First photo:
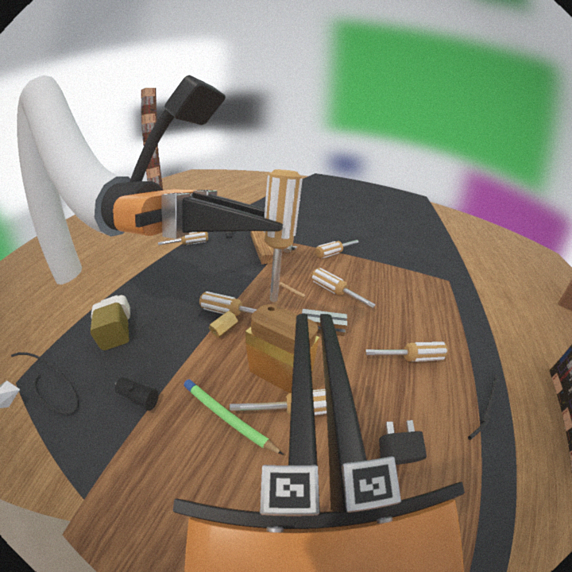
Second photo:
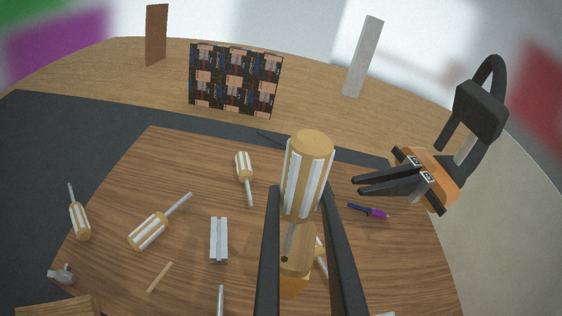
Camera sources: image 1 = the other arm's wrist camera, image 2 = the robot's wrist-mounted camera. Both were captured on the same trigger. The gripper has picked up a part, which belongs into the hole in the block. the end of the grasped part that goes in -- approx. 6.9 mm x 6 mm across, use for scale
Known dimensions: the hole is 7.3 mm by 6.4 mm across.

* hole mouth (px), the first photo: (271, 308)
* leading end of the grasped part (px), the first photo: (273, 300)
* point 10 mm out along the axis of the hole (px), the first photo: (272, 299)
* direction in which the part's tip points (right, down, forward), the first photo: [-0.11, 0.85, 0.52]
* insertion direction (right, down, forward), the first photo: [-0.13, 0.87, 0.47]
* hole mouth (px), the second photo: (284, 259)
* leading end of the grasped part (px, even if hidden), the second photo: (285, 251)
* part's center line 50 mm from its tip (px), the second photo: (294, 216)
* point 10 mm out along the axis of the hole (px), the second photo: (284, 253)
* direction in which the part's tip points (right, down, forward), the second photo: [-0.11, 0.80, 0.60]
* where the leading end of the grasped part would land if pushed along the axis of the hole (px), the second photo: (284, 257)
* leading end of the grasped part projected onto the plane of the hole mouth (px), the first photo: (272, 309)

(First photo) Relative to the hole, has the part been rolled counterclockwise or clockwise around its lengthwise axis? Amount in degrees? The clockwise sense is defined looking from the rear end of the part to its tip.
Can't tell exactly from this view: somewhere between 8° clockwise and 23° counterclockwise. A closer look or another angle would help.

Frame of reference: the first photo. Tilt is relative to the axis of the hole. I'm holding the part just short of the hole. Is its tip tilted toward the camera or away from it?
Away from the camera.

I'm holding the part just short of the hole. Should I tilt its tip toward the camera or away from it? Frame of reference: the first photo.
Toward the camera.
